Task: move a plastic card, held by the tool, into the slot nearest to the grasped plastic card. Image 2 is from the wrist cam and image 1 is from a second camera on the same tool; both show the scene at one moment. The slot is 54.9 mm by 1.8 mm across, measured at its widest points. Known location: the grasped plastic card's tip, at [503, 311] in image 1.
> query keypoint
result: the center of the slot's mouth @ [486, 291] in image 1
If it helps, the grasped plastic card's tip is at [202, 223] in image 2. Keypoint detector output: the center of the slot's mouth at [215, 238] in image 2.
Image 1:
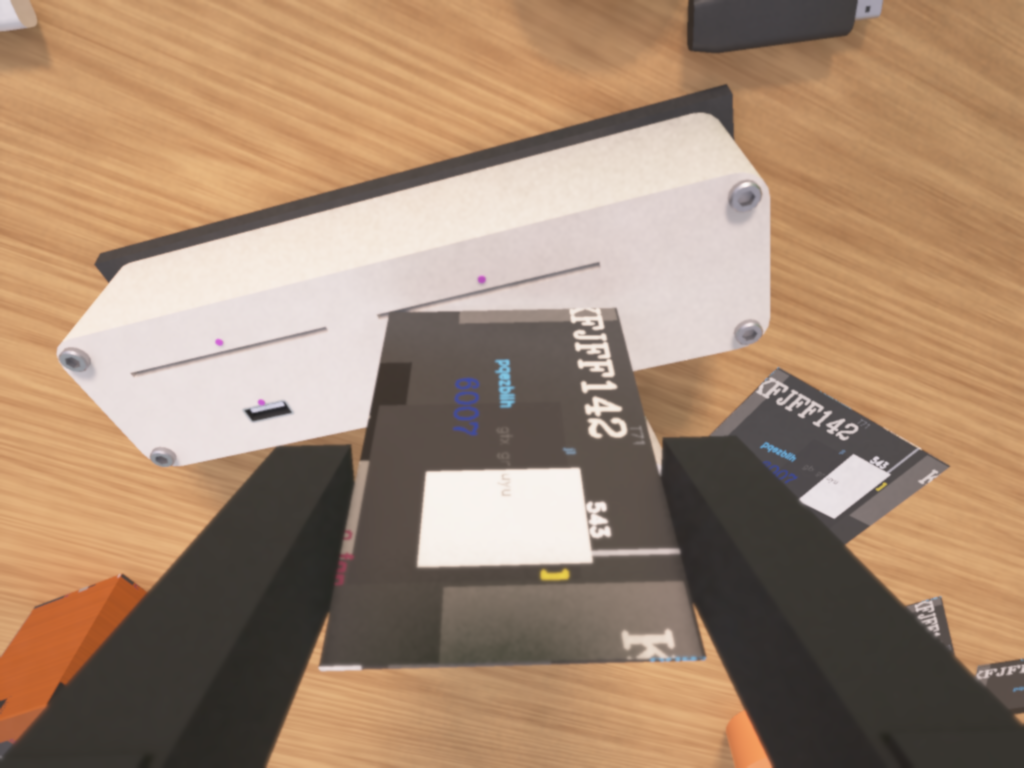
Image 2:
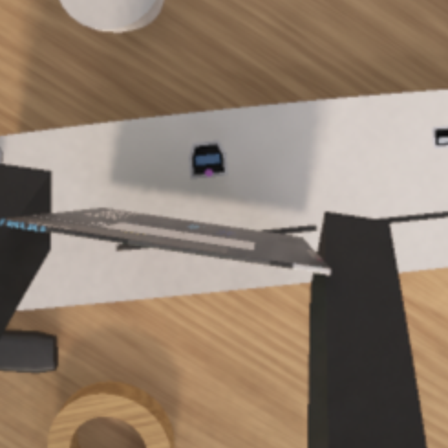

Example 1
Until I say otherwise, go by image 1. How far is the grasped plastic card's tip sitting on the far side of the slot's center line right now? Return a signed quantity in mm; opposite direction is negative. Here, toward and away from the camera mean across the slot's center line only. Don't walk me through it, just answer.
3

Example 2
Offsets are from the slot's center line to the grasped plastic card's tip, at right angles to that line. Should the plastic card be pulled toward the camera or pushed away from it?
pulled

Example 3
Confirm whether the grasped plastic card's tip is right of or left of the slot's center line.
right

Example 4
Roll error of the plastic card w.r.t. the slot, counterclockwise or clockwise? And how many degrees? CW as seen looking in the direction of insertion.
clockwise, 14°

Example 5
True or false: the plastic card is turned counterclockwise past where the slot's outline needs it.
False
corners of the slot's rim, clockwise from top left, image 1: [378, 313], [597, 262], [598, 268], [381, 319]
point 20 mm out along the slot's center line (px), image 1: [485, 343]
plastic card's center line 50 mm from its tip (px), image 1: [507, 469]
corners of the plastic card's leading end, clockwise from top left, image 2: [108, 208], [297, 236], [297, 239], [107, 211]
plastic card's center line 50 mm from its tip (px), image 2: [183, 234]
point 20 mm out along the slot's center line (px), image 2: [210, 243]
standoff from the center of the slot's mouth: 3 mm
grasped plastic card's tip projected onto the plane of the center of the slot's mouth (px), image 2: [202, 223]
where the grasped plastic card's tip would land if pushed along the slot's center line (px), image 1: [503, 303]
